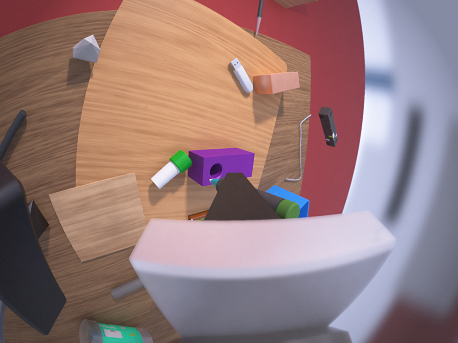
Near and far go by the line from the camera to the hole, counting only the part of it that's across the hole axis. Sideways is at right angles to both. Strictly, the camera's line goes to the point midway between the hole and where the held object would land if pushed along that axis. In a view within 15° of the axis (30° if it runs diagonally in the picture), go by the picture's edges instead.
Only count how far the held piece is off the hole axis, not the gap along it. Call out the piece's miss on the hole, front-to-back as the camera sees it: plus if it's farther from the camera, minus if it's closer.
-12.5 mm

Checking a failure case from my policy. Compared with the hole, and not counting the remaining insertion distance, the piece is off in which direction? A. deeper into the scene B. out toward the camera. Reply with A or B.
B

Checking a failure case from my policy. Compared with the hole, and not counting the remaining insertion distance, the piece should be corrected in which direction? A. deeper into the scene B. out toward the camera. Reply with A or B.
A

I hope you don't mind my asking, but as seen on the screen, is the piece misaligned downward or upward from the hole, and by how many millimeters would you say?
Downward, 10.9 mm

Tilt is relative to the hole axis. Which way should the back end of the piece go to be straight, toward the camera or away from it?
Away from the camera, by 6°.

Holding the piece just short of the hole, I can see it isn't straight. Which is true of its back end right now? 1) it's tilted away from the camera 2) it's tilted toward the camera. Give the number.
2

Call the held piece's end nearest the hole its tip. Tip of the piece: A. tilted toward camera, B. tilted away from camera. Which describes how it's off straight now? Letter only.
B

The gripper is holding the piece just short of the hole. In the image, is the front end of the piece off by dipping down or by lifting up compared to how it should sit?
down

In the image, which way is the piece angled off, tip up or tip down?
Tip down

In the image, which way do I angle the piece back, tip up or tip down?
Tip up
